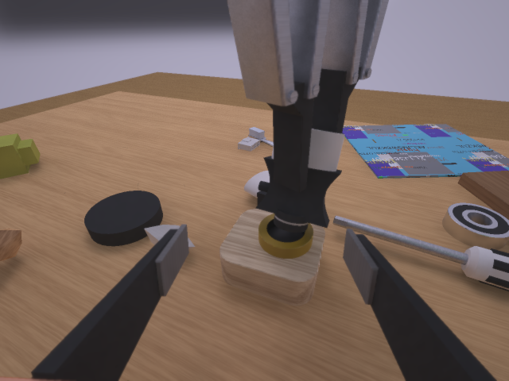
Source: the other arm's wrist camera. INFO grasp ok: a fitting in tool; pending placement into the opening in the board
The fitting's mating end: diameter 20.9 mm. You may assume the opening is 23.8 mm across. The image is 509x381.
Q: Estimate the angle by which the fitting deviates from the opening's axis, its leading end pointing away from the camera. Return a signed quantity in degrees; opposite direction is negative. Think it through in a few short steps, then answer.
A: If it were straight, the fitting would be seen about 49° from end-on
It's seen about 68° from end-on
Its top leans 68 - 49 = 19° further from the camera, so its leading end points nearer to the camera
Answer: -19
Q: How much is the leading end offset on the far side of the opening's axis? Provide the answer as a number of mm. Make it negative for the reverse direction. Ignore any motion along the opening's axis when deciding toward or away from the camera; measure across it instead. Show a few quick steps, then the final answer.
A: Leading end at (290, 225), opening at (285, 228)
Gap along the axis ≈ 3.5 mm
Pushed straight in, it lands at (289, 229)
Its miss has a component of 0.6 px nearer to the camera
Scale that way ≈ 1.09 px/mm
Offset = 0.6 / 1.09 = 0.6 mm
Answer: -0.6
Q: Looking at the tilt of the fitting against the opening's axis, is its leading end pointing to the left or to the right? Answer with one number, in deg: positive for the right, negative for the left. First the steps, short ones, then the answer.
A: Leading end at (290, 225)
10 mm back along its center line: (293, 210)
If it were straight, that would be at (291, 212)
The difference has a component of 2.0 px to the right
At about 1.71 px/mm, that's 2.0 / 1.71 = 1.2 mm
Its top leans asin(1.2 / 10) = 7° that way, so its leading end points to the left
Answer: -7
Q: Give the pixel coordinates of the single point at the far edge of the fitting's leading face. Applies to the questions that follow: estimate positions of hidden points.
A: (289, 219)
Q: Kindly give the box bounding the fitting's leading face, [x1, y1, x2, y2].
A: [274, 218, 306, 232]
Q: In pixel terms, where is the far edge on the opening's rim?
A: (286, 216)
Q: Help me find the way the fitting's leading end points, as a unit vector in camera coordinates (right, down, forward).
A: [-0.15, 0.95, 0.27]
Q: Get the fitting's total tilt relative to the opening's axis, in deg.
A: 20
